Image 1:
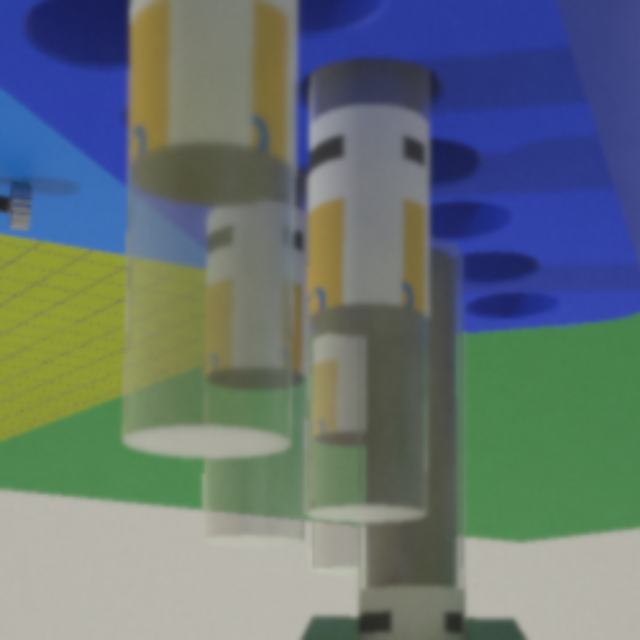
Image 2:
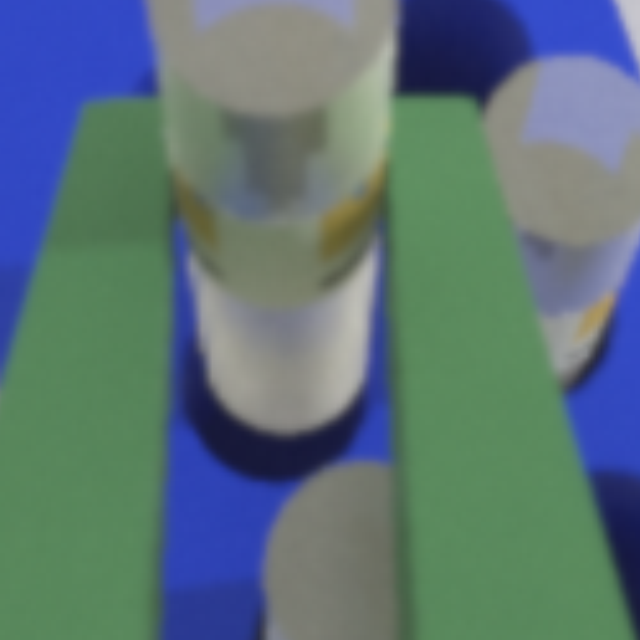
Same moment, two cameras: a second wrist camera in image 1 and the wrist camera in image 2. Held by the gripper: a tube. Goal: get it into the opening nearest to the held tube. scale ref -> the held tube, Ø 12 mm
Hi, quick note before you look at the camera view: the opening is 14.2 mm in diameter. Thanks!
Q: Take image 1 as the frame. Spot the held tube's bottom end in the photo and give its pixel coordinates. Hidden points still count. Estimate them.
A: [410, 252]
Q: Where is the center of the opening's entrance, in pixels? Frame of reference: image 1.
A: [418, 165]
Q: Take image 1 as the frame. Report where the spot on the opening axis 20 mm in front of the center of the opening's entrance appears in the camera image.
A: [417, 336]
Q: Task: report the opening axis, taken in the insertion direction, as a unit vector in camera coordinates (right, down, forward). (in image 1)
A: [0.01, -1.00, 0.06]
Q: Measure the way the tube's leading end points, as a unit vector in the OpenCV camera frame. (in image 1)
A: [0.00, -1.00, 0.06]
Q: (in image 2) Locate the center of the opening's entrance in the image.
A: [276, 382]
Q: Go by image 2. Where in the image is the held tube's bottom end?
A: [286, 347]
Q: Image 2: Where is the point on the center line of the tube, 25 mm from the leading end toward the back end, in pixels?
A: [283, 263]
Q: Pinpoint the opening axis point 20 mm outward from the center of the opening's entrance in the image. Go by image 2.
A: [275, 322]
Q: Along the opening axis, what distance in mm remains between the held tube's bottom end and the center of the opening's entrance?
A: 10 mm
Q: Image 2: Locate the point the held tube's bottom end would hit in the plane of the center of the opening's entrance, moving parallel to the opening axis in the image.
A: [286, 376]
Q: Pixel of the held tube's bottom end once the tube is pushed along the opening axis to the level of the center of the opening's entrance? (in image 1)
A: [411, 167]
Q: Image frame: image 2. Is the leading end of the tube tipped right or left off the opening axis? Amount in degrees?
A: 1° right
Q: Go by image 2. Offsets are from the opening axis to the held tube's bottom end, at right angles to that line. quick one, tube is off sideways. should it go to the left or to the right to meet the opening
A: to the left
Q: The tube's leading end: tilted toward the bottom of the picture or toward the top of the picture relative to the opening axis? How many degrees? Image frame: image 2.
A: 0°
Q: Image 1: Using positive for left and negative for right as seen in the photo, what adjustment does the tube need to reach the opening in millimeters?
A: -1 mm
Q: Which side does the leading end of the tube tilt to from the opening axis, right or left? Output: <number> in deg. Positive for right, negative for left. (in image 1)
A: -1
